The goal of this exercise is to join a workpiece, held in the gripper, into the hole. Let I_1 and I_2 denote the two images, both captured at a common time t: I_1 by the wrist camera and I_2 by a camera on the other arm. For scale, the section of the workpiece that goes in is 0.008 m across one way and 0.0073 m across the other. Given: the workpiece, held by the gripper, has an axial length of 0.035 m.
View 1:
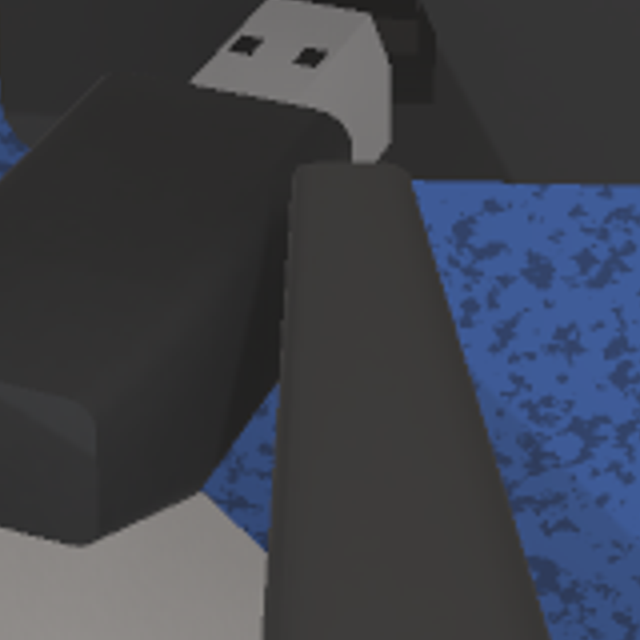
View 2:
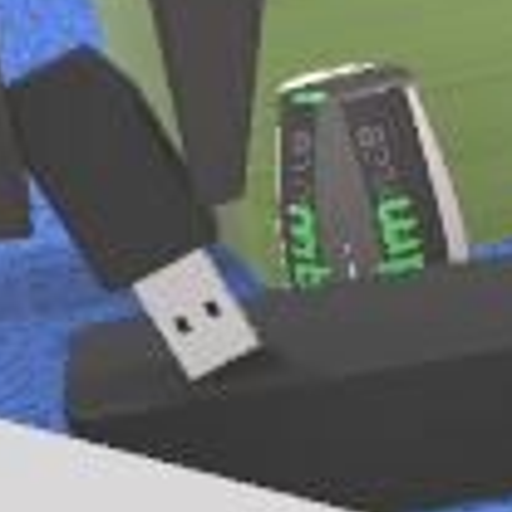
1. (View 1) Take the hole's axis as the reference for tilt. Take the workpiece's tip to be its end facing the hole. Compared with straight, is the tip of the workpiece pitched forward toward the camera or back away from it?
The tip is pitched back away from the camera.
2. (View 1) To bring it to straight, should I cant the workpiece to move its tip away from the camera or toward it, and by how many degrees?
Tip toward the camera, 6°
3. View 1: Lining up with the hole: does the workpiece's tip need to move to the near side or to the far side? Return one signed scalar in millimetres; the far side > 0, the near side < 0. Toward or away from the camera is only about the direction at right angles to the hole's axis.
-0.4
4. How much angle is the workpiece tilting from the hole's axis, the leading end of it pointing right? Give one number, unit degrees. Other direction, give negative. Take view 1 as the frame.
20
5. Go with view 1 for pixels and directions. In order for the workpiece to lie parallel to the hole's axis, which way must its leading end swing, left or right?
Left
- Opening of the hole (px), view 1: (357, 43)
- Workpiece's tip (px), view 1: (321, 64)
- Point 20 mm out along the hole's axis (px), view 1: (337, 298)
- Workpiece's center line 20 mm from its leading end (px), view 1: (154, 262)
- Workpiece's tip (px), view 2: (225, 356)
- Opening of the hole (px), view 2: (245, 364)
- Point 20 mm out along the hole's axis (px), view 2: (206, 187)
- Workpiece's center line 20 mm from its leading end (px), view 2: (124, 193)
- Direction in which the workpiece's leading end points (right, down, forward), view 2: [0.44, 0.82, 0.37]
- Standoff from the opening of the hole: 1.5 mm
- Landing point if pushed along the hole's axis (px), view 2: (228, 368)
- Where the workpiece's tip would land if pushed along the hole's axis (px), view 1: (323, 48)
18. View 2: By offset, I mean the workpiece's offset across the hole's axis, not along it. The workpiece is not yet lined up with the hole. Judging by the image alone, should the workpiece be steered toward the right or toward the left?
Toward the right
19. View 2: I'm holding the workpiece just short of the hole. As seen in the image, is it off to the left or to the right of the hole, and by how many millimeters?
To the left, 1.8 mm
